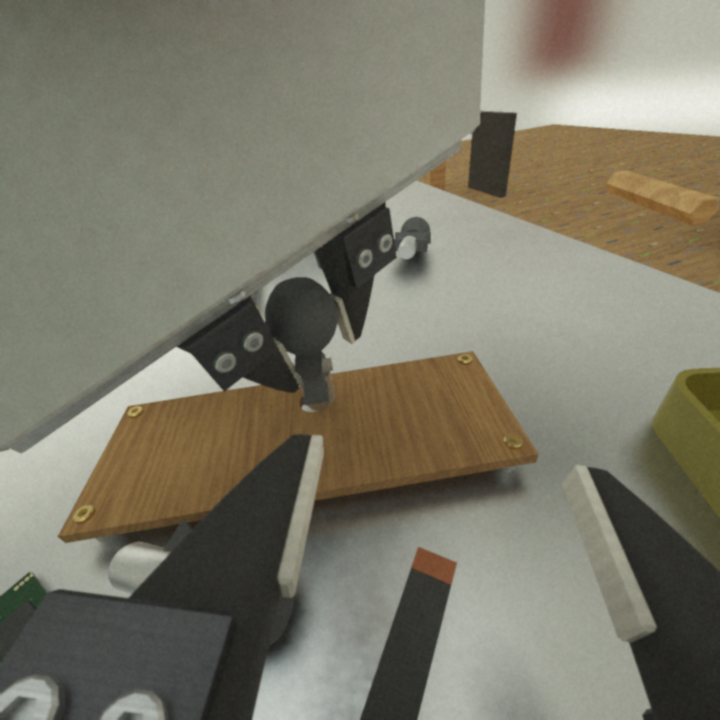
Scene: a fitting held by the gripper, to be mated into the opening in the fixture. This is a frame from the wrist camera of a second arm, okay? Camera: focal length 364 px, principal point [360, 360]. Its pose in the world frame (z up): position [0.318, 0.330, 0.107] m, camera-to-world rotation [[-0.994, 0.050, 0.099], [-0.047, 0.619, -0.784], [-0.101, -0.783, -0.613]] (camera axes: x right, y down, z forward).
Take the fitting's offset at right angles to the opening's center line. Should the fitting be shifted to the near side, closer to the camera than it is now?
No
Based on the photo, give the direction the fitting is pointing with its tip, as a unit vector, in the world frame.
[0.01, 0.00, -1.00]
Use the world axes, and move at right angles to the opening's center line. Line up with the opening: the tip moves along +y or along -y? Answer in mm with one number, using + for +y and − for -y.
-2.8
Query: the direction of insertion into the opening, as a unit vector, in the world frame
[0.00, 0.00, -1.00]
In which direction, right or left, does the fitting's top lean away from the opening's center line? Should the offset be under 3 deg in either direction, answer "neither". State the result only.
neither
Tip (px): [320, 401]
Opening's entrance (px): [314, 400]
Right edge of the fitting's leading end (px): [332, 398]
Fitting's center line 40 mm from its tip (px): [299, 307]
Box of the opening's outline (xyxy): [299, 389, 330, 411]
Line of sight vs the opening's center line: 47 deg
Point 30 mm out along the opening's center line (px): [298, 335]
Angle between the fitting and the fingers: 14 deg
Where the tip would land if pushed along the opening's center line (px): [321, 405]
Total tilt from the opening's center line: 0 deg
